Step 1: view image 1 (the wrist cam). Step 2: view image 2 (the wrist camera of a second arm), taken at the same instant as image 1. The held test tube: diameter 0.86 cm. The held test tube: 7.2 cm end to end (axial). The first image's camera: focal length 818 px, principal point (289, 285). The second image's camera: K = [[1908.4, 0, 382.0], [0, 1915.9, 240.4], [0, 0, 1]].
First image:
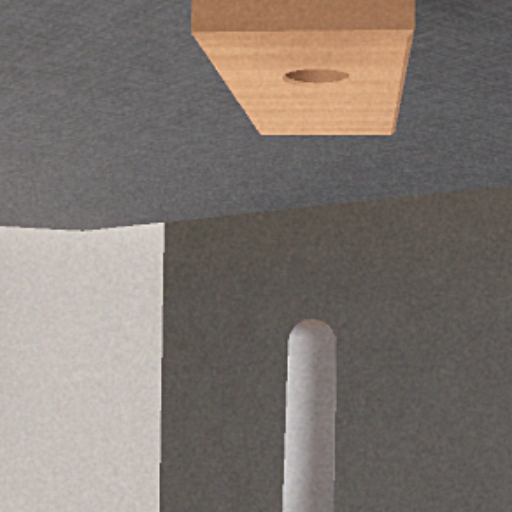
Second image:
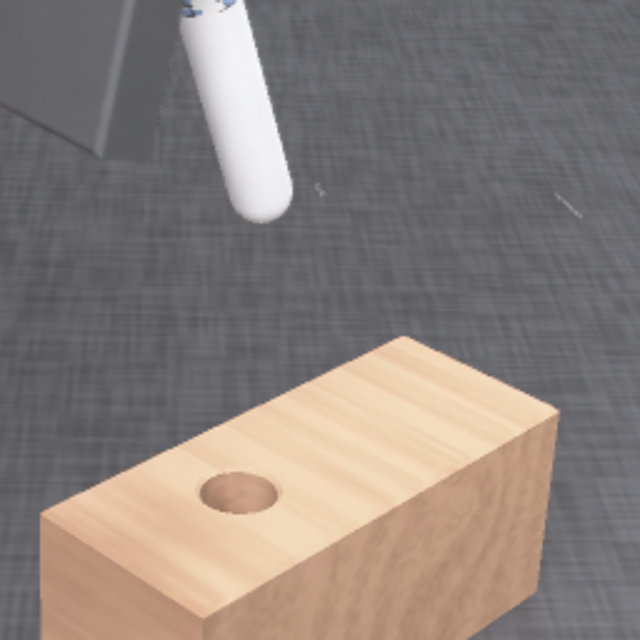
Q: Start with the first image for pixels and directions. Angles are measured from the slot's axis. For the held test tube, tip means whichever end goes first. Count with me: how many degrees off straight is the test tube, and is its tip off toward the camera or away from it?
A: 20 degrees, away from the camera.

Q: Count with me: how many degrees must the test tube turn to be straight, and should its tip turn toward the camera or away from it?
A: 20 degrees, toward the camera.

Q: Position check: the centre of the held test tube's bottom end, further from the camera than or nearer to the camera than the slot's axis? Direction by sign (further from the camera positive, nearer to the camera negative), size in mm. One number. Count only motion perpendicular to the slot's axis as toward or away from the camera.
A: 3.0

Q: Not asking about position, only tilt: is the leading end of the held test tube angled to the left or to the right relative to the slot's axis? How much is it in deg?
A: 0°
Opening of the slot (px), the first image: (317, 78)
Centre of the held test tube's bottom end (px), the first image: (312, 320)
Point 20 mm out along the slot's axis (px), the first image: (315, 189)
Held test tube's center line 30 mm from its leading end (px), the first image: (308, 488)
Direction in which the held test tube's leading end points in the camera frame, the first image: [0.03, -0.94, 0.35]
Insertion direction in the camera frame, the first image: [0.02, -1.00, 0.00]
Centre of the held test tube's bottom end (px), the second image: (267, 214)
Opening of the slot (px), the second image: (238, 489)
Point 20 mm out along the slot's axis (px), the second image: (244, 370)
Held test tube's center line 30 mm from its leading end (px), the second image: (217, 35)
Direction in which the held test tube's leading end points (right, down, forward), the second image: [0.18, 0.75, 0.64]
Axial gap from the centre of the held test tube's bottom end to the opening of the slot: 43.6 mm
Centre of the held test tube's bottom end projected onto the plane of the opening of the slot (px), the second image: (254, 483)
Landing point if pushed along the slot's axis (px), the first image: (316, 82)

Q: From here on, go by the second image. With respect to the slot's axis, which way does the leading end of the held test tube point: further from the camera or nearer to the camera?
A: Further

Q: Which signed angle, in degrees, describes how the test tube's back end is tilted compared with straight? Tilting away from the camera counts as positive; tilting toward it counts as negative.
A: -14°
